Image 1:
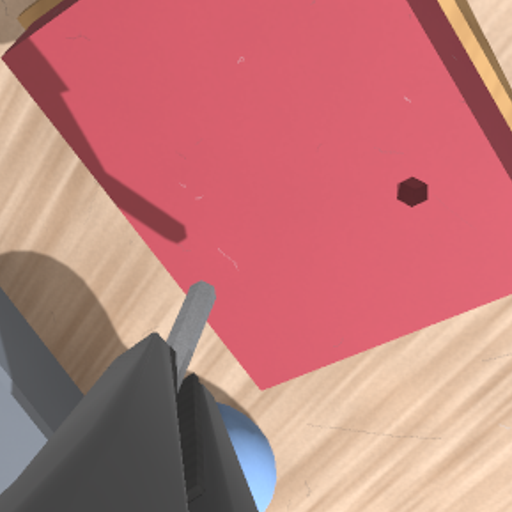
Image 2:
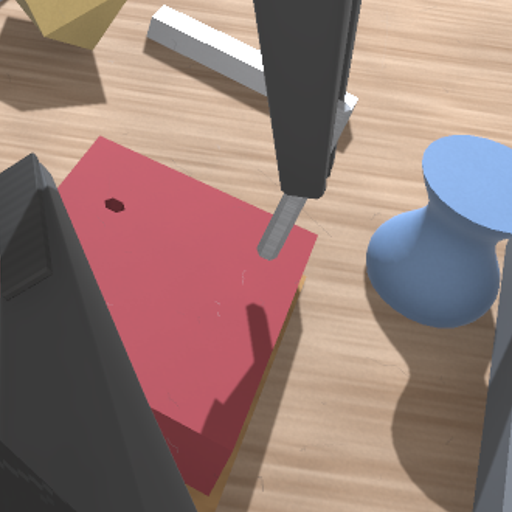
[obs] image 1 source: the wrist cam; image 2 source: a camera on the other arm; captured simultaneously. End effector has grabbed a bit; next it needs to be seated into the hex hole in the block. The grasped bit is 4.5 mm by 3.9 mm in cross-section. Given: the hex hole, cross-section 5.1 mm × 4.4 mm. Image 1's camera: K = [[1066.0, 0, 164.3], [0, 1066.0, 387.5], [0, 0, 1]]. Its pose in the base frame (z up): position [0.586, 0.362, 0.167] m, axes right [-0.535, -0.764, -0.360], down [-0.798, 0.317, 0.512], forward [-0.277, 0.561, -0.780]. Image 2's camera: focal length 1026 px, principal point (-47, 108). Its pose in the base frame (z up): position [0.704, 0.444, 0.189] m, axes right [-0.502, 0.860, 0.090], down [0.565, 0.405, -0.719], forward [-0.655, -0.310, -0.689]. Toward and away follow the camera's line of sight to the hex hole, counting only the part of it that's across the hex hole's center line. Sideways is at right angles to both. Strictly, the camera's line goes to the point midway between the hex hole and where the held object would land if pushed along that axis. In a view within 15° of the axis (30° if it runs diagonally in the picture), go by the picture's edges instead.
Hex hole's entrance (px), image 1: (412, 191)
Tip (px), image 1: (203, 290)
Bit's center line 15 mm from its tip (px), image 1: (178, 350)
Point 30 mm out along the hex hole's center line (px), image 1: (388, 311)
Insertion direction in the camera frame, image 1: [0.27, -0.63, 0.72]
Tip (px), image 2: (266, 254)
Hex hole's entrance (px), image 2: (114, 205)
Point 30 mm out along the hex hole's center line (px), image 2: (152, 97)
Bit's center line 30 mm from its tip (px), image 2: (323, 141)
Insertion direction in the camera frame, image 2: [-0.17, 0.80, 0.57]
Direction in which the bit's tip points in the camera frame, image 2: [-0.19, 0.80, 0.57]
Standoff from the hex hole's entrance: 8.5 mm
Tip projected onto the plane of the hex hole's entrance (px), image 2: (252, 282)
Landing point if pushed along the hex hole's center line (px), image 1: (216, 261)
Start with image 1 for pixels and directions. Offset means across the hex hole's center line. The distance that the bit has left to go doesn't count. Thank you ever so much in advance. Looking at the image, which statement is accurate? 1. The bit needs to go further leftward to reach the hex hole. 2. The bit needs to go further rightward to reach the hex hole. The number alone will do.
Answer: 2
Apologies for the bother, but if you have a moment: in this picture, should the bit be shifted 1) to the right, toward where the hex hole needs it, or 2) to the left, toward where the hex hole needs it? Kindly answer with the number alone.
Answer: 1
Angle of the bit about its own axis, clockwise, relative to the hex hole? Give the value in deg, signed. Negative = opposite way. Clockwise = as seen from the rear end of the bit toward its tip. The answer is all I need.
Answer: -2
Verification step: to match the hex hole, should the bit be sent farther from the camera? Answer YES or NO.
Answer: NO
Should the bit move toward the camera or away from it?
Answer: toward
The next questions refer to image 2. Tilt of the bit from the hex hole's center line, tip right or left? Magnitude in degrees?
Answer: Left, 1°
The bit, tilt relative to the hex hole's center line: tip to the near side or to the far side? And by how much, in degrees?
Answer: Near side, 1°
